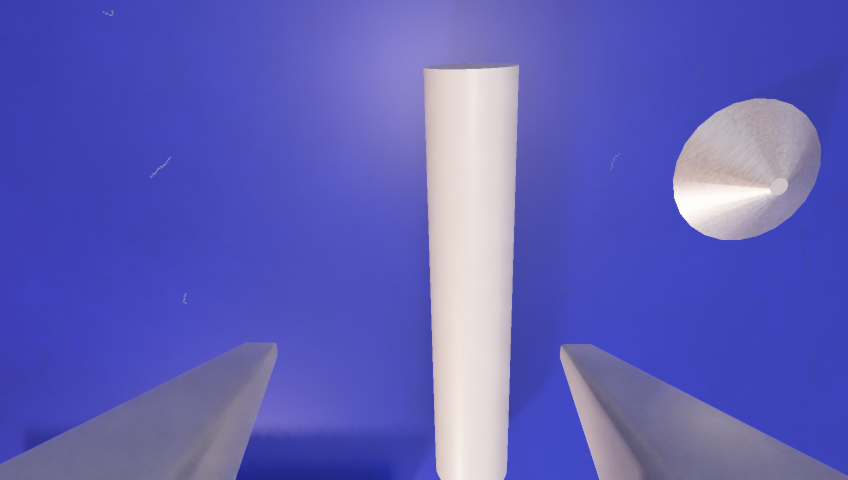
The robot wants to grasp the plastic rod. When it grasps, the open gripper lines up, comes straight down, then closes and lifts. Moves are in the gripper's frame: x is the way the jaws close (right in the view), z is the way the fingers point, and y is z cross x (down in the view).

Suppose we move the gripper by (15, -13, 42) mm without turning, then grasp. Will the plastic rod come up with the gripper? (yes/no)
yes

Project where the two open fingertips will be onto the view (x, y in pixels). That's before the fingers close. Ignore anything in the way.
(361, 229) and (580, 231)

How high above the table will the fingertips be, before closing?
13 mm
